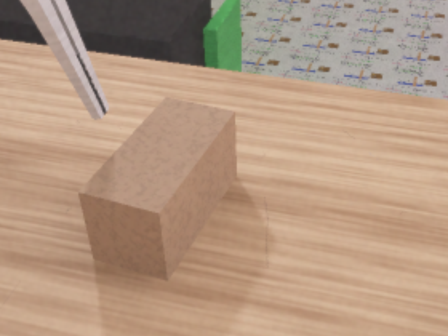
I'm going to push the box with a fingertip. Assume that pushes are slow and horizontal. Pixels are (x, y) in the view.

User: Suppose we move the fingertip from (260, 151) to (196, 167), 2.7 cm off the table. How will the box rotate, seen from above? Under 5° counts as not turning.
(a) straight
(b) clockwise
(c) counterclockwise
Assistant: c
